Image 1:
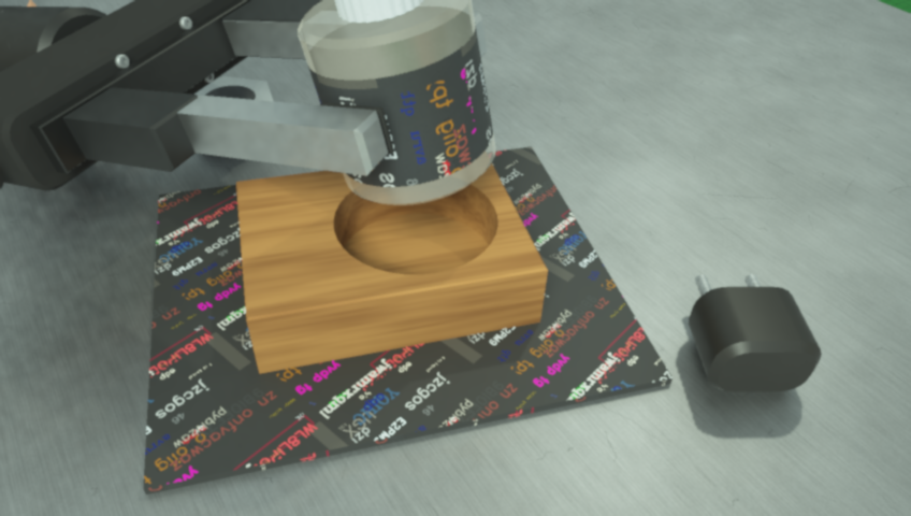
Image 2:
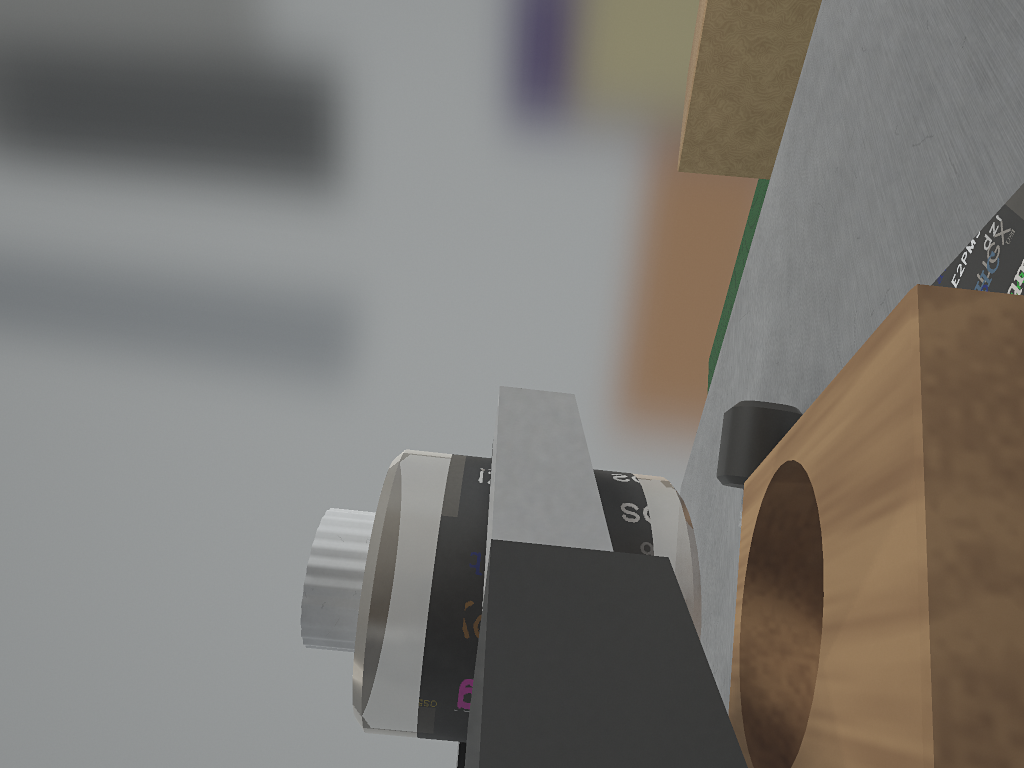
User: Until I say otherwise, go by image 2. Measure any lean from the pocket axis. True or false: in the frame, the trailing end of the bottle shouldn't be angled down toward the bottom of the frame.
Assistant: True
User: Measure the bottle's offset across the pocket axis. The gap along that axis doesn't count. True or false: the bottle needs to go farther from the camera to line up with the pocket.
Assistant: False
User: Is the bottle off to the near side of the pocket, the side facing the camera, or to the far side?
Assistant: far
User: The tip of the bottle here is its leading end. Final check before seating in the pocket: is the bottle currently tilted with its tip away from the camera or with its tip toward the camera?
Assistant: It is tilted with its tip 11° away from the camera.
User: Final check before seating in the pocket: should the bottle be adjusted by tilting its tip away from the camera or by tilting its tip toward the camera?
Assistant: It should be adjusted by tilting its tip 11° toward the camera.
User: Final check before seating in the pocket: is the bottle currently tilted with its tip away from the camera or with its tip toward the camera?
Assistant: It is tilted with its tip 11° away from the camera.
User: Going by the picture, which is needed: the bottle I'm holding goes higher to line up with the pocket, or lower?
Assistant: higher
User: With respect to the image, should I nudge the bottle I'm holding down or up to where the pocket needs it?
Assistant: up
